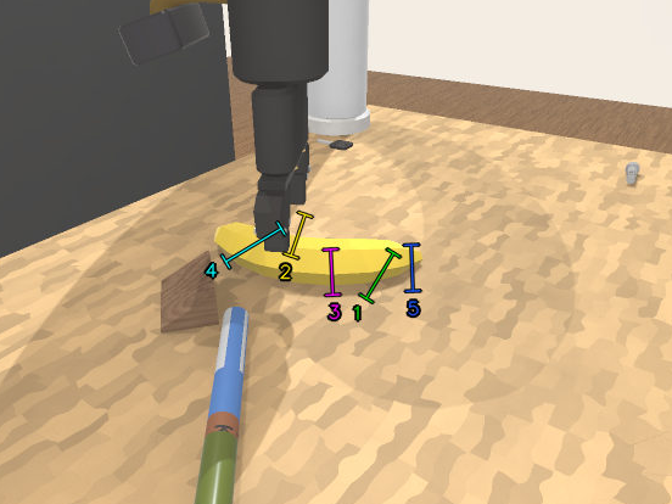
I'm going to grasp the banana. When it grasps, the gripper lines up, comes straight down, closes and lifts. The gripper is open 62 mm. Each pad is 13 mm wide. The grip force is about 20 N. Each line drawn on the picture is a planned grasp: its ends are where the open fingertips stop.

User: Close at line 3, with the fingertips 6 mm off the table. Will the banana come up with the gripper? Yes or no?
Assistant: Yes
